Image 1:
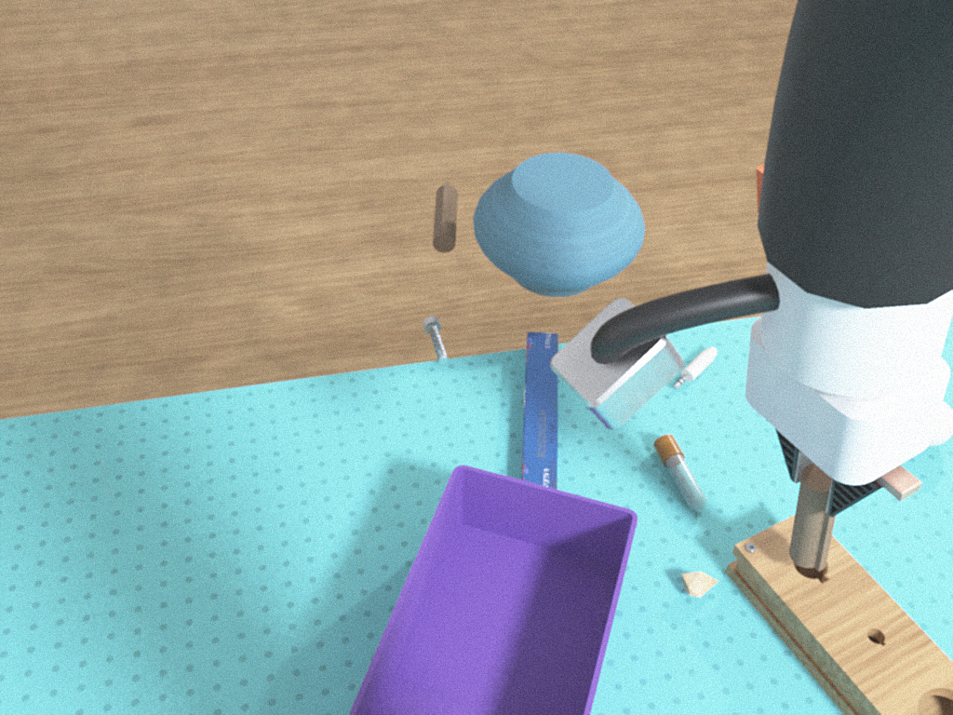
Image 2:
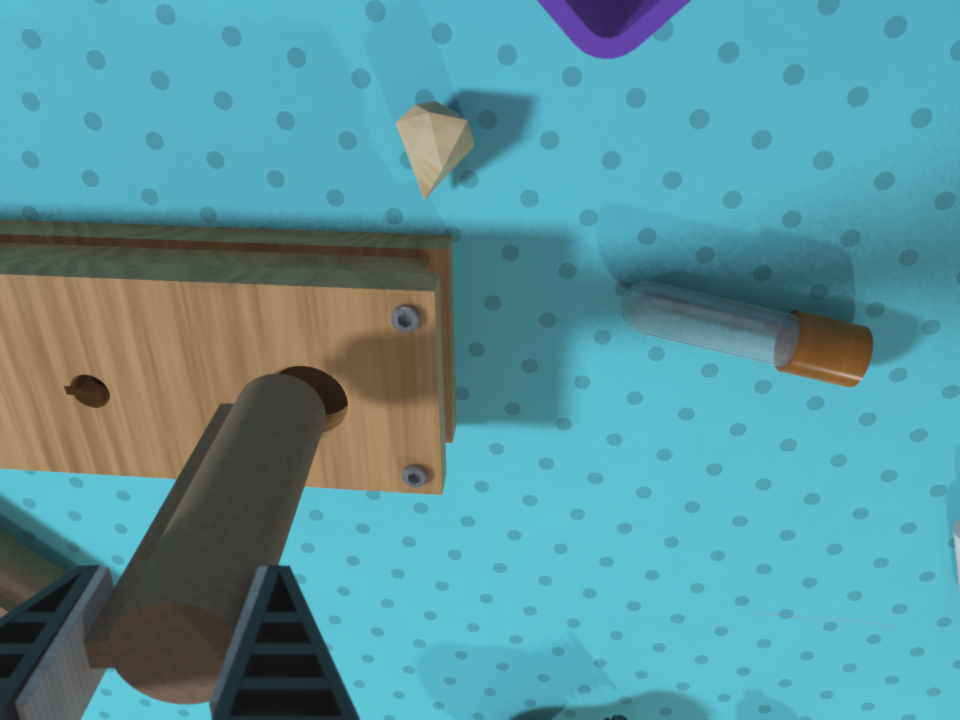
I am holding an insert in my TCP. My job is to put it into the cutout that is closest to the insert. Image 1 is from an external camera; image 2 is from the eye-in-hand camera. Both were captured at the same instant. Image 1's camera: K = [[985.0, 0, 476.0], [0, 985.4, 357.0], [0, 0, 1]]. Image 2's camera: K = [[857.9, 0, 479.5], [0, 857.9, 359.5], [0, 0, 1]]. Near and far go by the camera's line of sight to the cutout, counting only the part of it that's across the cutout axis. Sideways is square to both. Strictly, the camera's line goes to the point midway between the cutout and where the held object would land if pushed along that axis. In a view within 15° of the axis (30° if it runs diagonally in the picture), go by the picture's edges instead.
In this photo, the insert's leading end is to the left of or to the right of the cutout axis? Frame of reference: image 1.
Left
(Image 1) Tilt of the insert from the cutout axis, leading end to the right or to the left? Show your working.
Leading end at [806, 553]
50 mm back along its center line: [817, 490]
If it were straight, that would be at [835, 492]
The difference has a component of 16.3 px to the left
At about 2.33 px/mm, that's 16.3 / 2.33 = 7.0 mm
Its back end leans asin(7.0 / 50) = 8° that way, so its leading end points to the right
So: Right
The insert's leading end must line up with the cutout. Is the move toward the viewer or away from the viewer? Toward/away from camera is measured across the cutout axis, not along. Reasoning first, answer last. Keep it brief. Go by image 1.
Image 1: leading end at [806, 553], cutout at [810, 563]
Image 2: leading end at [280, 413], cutout at [306, 402]
Let g be the gap along the axis, d the offset away from image 1's camera, and s the offset to the right in image 1
s ≈ -3.5 mm
In image 1 it looks 3.5 mm out along the axis: 0.61 g + 0.79 d = 3.5
In image 2 it looks -3.4 mm across the axis (right is positive): 0.82 d - 0.58 s = -3.4
Solving: g = 14.3 mm, d = -6.6 mm
So: Away
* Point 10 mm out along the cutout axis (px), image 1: [815, 552]
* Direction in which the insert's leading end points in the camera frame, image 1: [0.12, 0.72, 0.69]
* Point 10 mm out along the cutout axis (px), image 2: [292, 432]
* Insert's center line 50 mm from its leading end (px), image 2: [200, 599]
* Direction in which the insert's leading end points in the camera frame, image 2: [0.00, -0.43, 0.90]
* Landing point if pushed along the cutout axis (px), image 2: [302, 371]
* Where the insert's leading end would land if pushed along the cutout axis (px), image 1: [798, 570]
